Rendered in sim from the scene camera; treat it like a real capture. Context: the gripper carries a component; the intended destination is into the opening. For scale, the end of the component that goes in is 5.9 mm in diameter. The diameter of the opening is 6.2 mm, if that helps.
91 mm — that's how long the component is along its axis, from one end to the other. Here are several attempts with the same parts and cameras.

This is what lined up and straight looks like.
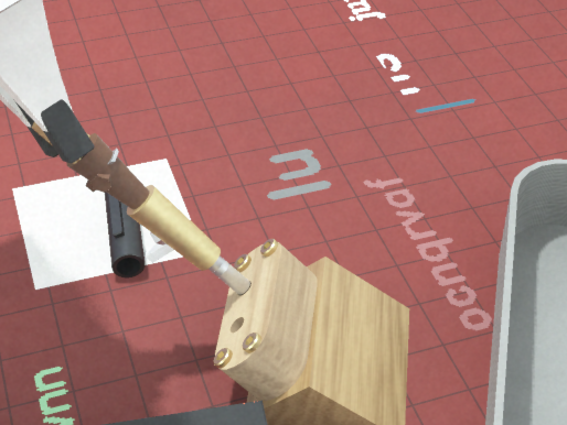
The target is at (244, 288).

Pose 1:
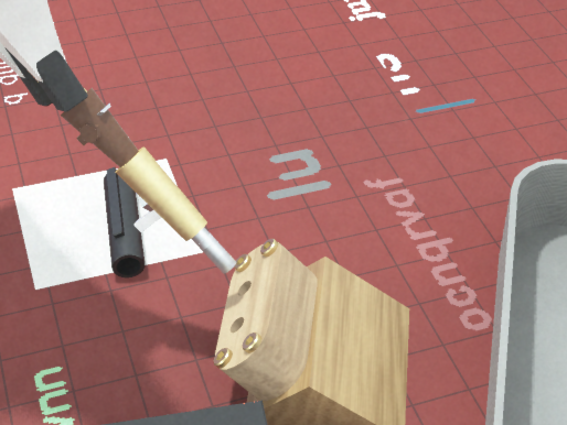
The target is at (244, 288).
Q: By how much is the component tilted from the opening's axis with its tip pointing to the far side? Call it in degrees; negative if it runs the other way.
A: -14
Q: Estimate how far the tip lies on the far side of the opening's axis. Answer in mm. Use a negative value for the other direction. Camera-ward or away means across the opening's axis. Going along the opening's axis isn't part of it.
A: -3.0
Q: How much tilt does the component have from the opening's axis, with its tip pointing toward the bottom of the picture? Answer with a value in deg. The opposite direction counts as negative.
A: 7
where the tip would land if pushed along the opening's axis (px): (251, 286)

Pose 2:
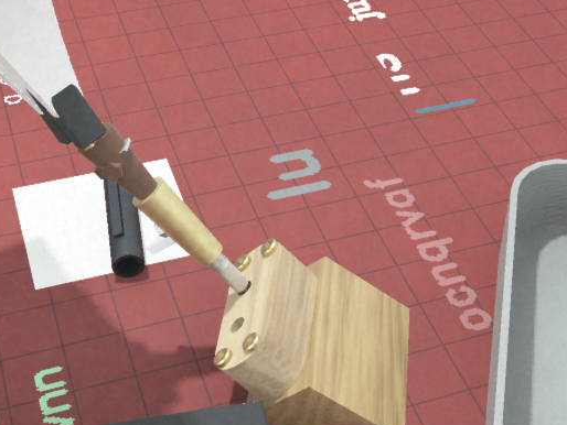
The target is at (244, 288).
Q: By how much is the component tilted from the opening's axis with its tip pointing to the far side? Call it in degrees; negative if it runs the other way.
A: 3
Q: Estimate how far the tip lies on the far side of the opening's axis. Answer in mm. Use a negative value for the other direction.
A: 0.0
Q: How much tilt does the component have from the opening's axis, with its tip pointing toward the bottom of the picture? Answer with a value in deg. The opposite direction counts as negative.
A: 4
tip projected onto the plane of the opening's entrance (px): (244, 288)

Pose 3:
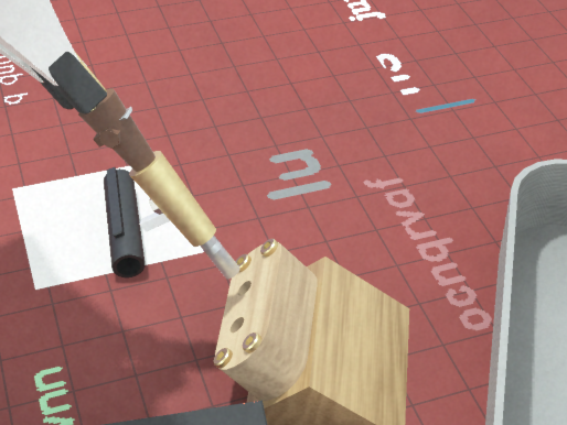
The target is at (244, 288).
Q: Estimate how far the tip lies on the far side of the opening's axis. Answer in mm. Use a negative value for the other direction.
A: -2.5
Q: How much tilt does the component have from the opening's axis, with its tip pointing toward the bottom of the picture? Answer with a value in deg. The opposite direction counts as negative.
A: 10
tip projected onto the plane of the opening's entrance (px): (249, 287)

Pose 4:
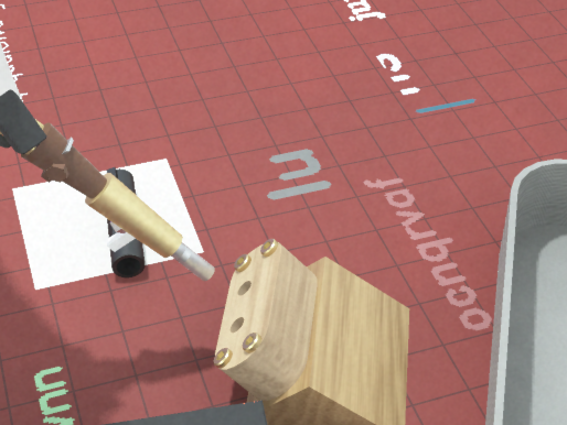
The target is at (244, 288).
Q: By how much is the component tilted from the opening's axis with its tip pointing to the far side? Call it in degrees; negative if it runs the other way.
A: 1
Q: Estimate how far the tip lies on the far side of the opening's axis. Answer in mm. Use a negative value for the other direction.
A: 1.7
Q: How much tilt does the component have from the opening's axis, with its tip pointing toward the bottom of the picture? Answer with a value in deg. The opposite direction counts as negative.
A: -2
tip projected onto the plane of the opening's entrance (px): (234, 296)

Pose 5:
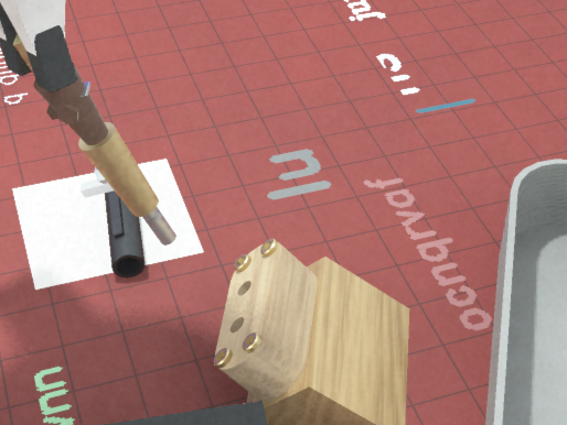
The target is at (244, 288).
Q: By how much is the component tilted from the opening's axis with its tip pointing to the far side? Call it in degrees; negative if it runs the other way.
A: 16
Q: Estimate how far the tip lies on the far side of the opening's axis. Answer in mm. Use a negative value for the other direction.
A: 9.6
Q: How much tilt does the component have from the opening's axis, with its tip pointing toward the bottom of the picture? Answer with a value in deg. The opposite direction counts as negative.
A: 12
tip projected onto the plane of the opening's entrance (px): (227, 288)

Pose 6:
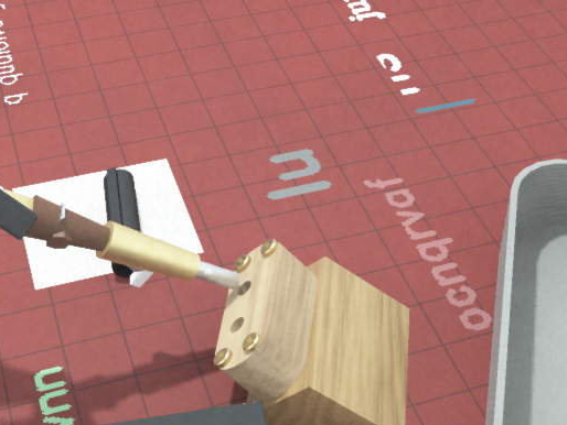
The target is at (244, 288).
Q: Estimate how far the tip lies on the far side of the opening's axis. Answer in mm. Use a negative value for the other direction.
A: 1.8
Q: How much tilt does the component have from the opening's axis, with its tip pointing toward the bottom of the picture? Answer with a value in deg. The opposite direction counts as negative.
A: -20
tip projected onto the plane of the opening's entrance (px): (242, 287)

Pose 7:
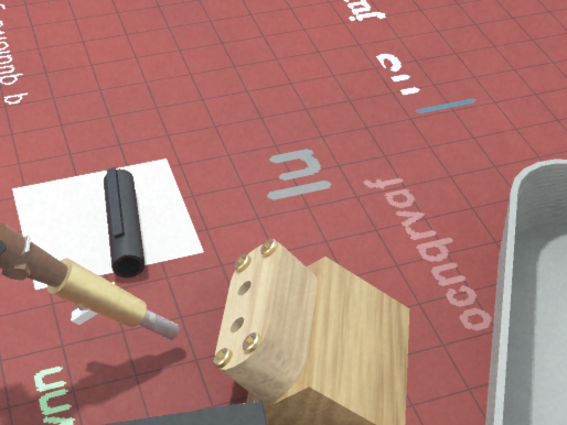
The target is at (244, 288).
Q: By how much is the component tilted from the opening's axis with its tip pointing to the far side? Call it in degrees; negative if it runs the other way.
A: 9
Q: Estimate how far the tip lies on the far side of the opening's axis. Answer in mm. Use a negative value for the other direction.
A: 13.3
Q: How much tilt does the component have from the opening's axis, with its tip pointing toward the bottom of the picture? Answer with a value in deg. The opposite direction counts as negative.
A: -9
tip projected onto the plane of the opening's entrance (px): (180, 338)
